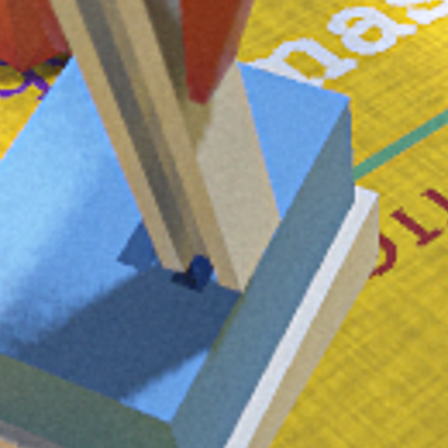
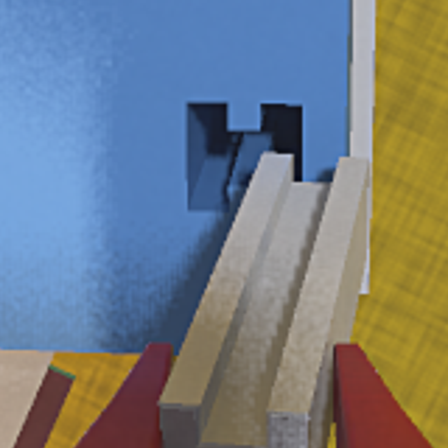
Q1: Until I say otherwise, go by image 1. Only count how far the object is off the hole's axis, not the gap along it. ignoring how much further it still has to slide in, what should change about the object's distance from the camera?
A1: make it farther

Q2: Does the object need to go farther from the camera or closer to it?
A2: Farther from the camera, by 7.3 mm.

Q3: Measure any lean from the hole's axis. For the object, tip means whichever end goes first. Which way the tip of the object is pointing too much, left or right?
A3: It points too much to the right.

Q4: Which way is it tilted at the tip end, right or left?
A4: right

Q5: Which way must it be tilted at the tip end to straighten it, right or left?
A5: left

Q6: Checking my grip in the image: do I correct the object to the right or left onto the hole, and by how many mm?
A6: Left, 5.4 mm

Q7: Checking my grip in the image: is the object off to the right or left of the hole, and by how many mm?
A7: Right, 5.4 mm
